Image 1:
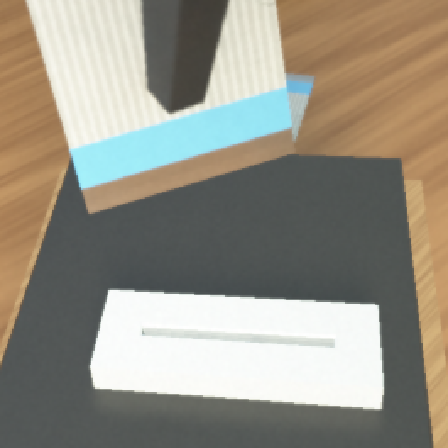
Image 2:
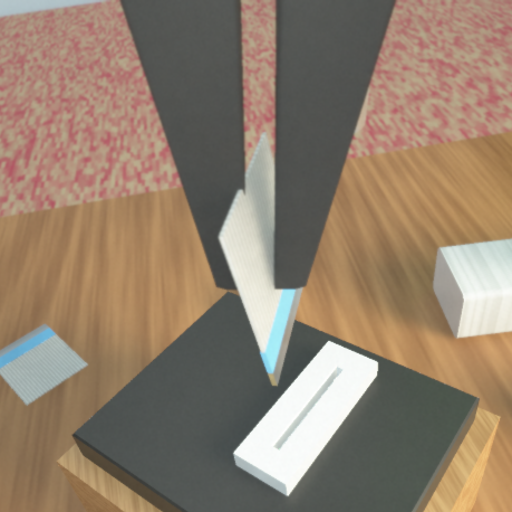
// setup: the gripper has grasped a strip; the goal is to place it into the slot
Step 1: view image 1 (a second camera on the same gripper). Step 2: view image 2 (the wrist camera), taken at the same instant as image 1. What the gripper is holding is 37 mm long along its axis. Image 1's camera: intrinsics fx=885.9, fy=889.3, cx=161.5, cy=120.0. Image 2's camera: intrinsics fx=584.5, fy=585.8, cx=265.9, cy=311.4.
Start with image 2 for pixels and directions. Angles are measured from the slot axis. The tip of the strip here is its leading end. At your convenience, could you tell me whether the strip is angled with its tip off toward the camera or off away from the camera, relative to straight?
Away

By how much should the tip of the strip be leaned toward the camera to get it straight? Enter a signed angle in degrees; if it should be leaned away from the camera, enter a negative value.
3°

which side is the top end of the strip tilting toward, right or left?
left

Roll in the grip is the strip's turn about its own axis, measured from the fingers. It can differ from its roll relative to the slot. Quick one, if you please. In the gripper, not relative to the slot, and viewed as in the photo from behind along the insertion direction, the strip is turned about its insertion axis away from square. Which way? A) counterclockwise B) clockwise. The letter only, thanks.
B

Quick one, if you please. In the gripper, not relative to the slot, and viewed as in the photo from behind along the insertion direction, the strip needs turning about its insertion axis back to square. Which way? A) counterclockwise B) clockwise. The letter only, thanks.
A

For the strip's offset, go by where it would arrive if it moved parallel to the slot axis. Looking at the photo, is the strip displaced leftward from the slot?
Yes

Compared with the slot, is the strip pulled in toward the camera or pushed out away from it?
Pulled in

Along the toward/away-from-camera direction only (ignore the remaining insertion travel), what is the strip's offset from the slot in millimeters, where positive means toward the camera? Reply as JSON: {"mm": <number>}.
{"mm": 4}

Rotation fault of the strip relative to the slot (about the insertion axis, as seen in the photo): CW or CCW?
CCW
